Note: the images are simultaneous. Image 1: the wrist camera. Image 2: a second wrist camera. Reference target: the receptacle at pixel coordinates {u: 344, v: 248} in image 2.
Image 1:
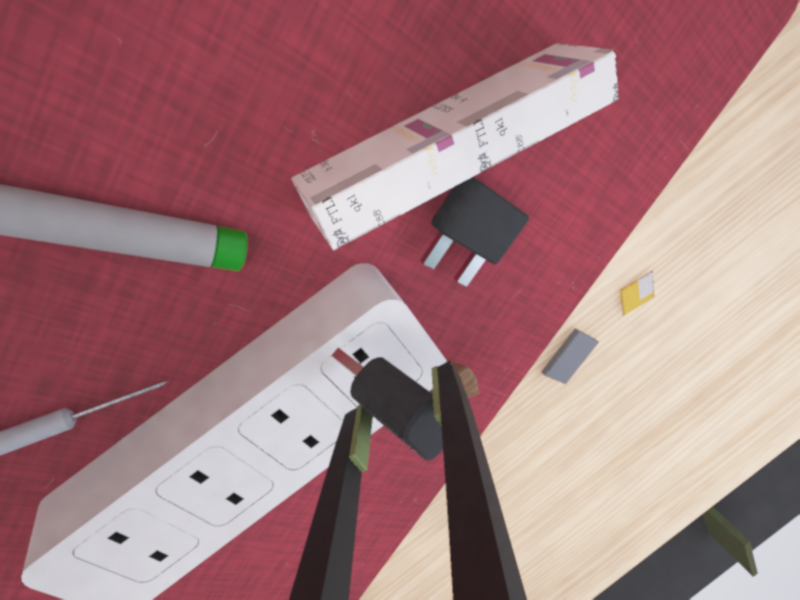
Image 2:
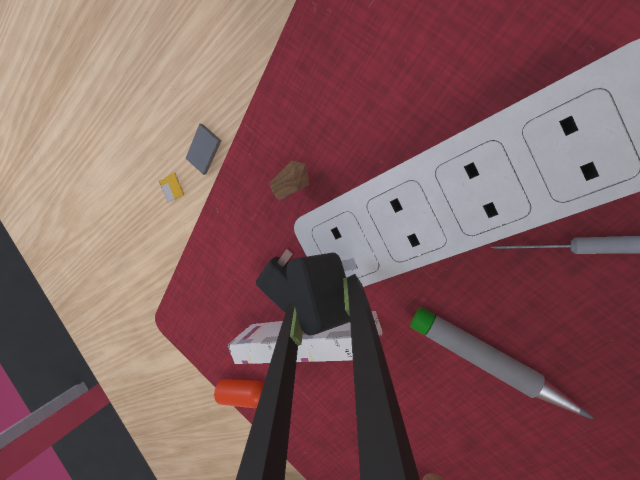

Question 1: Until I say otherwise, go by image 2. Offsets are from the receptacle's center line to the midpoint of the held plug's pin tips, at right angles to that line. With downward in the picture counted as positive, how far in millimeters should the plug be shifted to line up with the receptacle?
-15 mm
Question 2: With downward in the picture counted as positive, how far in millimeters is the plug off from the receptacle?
+15 mm
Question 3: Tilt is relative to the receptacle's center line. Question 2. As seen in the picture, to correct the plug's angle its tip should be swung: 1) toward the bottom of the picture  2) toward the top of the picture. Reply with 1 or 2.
2
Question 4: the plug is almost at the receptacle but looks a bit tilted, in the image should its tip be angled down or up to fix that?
its tip should be angled up.
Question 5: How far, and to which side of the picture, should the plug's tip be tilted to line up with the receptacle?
25° to the left
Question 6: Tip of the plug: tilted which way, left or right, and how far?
25° to the right
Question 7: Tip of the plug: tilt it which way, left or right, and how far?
25° to the left
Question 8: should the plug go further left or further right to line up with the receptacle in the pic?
further left
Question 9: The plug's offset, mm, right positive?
14 mm
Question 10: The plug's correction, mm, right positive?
-14 mm
